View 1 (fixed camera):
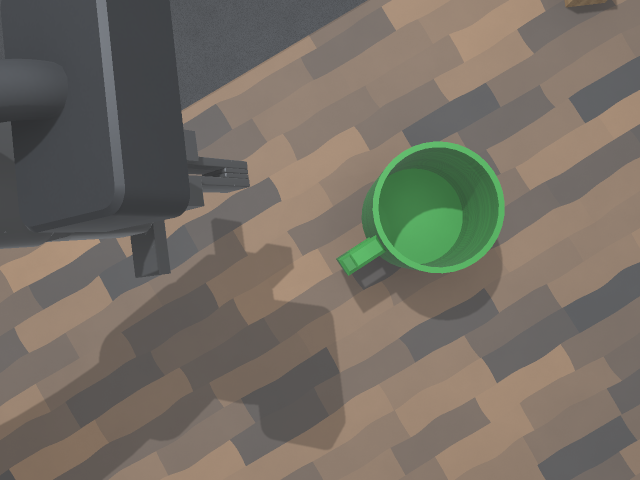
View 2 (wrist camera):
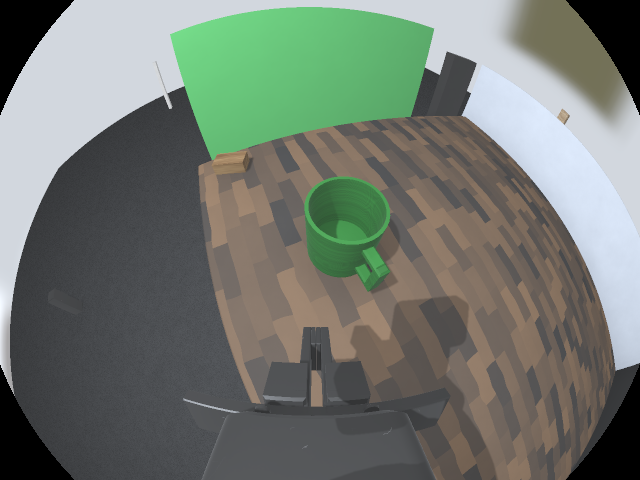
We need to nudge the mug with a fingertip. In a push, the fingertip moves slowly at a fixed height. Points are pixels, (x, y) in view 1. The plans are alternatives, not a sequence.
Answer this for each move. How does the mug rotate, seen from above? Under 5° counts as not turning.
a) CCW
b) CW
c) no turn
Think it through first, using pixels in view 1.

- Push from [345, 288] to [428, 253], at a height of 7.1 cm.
Center of mass: [415, 217]
Looking along the push, its line passes 2.2 cm right of the center of mass.
Pushing on the right turns it counterclockwise.
Answer: a

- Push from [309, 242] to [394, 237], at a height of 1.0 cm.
Center of mass: [415, 217]
Looking along the push, its line passes 1.2 cm right of the center of mass.
Pushing on the right turns it counterclockwise.
Answer: a

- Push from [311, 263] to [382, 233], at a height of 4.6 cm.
Center of mass: [415, 217]
Looking along the push, its line passes 0.1 cm right of the center of mass.
That leaves almost no lever to turn it.
Answer: c
